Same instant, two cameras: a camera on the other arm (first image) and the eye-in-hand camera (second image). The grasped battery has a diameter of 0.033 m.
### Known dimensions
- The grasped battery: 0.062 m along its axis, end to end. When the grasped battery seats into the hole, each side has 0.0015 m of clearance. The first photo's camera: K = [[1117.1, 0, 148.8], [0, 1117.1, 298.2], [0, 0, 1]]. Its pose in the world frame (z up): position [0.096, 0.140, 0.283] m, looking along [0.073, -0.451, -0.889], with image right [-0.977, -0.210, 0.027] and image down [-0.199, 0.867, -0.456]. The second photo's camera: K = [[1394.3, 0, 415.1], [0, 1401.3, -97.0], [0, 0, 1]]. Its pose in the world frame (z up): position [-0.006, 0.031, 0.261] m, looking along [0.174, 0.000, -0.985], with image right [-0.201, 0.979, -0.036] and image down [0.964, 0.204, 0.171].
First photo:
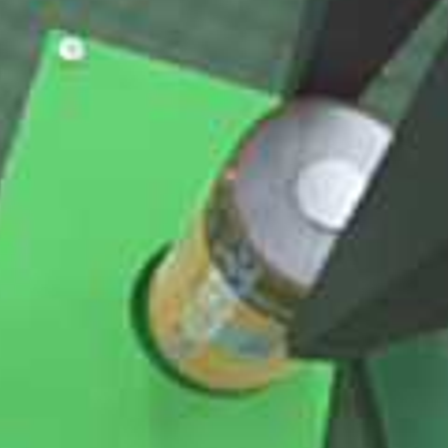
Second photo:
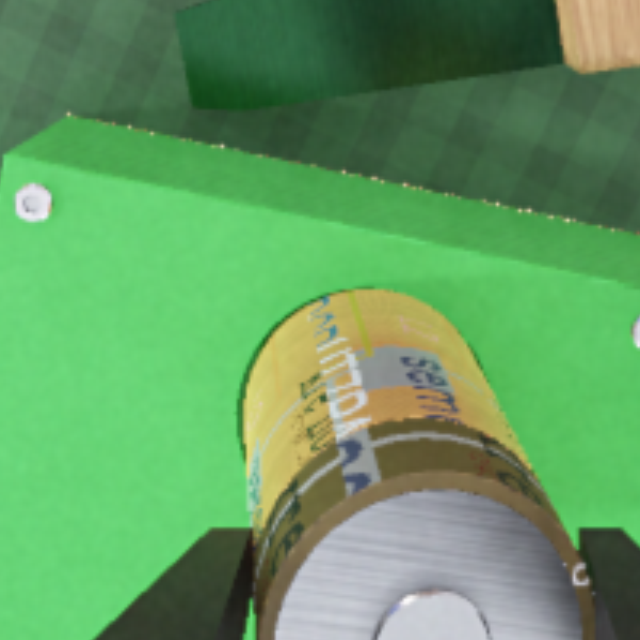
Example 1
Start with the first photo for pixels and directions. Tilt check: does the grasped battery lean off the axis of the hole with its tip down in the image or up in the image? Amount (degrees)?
Up, 8.0°
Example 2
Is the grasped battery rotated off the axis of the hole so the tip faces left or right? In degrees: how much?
Right, 0.9°
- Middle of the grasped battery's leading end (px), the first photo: (230, 310)
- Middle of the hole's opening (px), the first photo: (217, 313)
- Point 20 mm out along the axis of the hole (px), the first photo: (244, 270)
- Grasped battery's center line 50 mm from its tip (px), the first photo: (309, 222)
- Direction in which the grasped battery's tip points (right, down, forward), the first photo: [-0.18, 0.29, 0.94]
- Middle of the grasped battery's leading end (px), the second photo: (364, 407)
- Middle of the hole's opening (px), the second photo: (364, 416)
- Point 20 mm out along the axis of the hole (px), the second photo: (358, 475)
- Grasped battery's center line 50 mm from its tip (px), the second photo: (414, 588)
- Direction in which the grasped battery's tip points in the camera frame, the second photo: [-0.14, -0.01, 0.99]
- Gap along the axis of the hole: 2.2 mm
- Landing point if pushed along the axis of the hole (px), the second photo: (364, 401)
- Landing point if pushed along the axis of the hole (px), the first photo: (227, 314)
